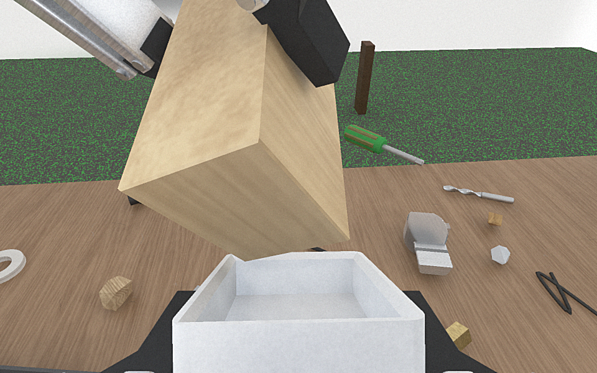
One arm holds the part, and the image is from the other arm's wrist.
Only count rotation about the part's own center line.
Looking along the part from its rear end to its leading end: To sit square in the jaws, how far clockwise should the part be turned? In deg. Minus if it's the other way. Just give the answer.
11
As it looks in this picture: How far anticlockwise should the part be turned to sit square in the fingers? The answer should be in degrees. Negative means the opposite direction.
11
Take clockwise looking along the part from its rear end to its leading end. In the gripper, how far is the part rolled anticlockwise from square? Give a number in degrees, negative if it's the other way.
11
